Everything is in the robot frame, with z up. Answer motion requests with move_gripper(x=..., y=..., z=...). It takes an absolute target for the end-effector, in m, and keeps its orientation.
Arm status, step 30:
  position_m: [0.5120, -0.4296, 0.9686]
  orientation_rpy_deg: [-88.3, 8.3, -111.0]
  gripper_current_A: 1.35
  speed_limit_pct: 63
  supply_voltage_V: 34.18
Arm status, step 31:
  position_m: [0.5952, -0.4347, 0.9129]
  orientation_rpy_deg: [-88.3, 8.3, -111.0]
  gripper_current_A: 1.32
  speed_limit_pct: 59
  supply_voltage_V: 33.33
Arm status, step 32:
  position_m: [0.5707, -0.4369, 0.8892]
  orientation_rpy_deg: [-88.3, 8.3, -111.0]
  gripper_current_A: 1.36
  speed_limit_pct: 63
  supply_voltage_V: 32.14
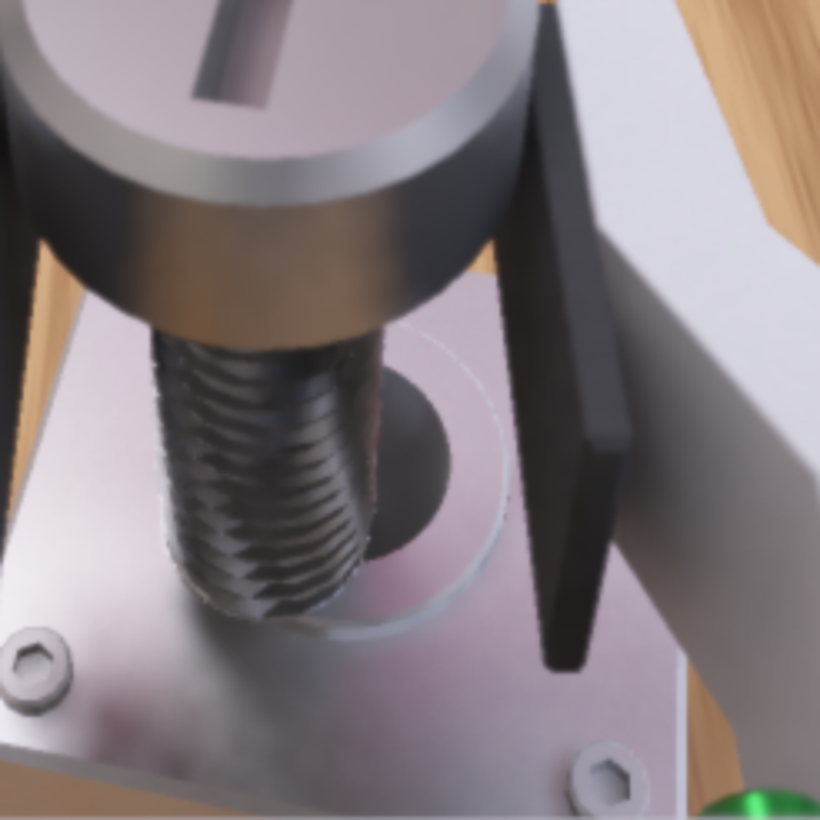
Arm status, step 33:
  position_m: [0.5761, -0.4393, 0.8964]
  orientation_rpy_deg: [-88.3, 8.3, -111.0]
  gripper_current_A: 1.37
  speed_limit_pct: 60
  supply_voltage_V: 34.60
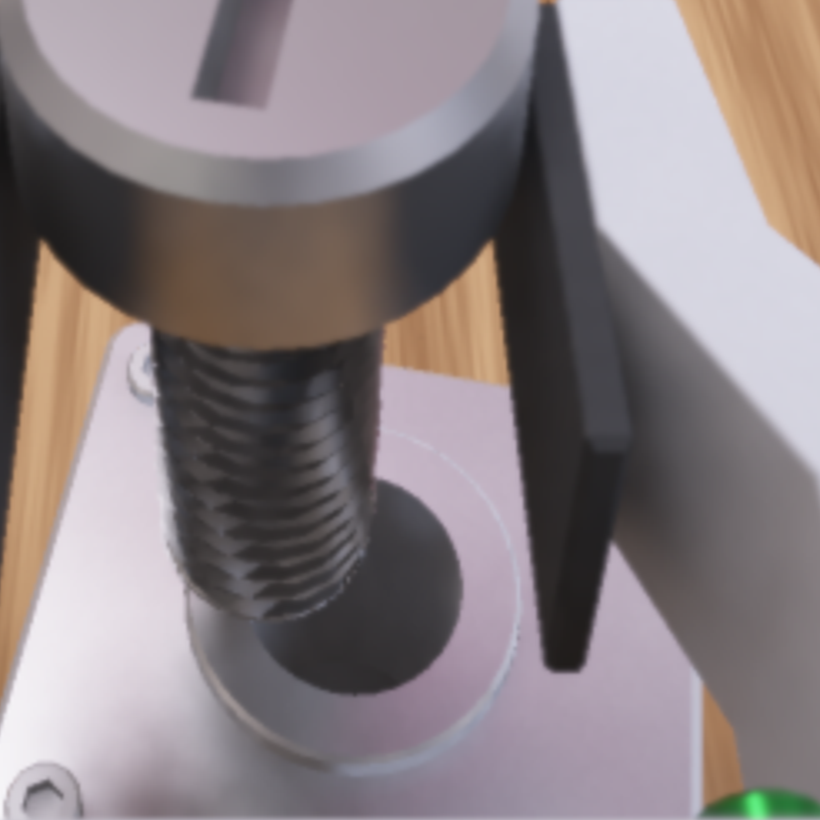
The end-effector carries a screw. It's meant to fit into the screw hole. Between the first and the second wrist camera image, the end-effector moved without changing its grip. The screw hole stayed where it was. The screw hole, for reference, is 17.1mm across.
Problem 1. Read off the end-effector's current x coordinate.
0.5761
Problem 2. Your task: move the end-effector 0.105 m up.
move_gripper(x=0.5761, y=-0.4393, z=1.0014)
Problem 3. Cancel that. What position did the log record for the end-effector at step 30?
[0.5120, -0.4296, 0.9686]
